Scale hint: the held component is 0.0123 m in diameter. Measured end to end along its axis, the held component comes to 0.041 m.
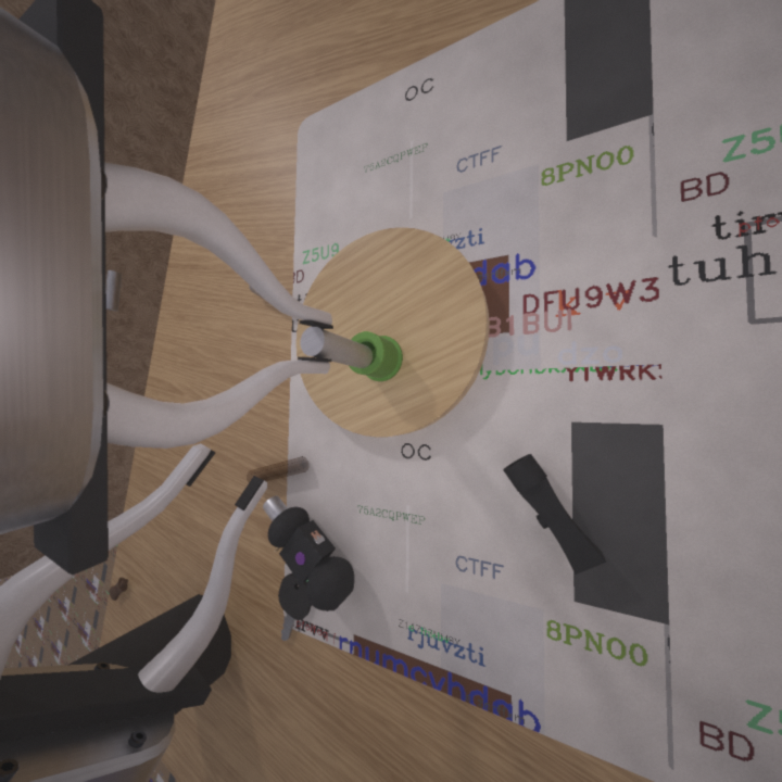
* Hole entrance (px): [363, 352]
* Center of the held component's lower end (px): [362, 356]
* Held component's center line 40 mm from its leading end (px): [313, 341]
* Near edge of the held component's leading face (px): [371, 360]
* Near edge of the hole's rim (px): [373, 356]
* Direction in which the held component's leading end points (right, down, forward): [0.44, 0.05, 0.90]
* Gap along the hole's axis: 3.0 mm
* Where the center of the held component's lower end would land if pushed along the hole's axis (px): [365, 357]
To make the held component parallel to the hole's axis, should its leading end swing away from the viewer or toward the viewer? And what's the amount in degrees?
0 degrees
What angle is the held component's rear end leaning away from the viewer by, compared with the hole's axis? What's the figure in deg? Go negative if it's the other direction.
0
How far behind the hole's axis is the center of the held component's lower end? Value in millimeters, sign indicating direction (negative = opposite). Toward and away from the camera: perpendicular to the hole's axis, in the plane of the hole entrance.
-1.7
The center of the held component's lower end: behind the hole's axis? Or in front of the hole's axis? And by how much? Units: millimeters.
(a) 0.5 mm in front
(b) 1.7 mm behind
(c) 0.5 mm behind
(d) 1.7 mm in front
d
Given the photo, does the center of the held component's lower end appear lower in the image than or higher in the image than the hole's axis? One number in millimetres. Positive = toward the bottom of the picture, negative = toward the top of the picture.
2.2
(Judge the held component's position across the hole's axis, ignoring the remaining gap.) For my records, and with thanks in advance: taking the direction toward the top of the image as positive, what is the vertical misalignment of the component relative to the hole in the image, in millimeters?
-2.2 mm
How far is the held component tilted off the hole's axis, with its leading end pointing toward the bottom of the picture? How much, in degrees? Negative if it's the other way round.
0
